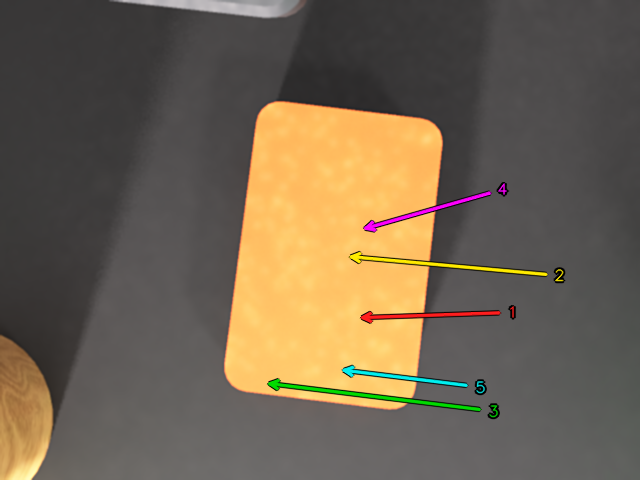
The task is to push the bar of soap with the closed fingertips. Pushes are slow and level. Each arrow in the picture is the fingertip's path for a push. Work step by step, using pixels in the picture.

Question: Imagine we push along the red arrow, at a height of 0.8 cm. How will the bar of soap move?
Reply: Center of mass: (333, 255)
Path: (498, 312) to (362, 317)
Looking along the push, its line passes 2.1 cm left of the center of mass.
Pushing on the left turns it clockwise.
Answer: It slides, and turns clockwise by about 20° (seen from above).
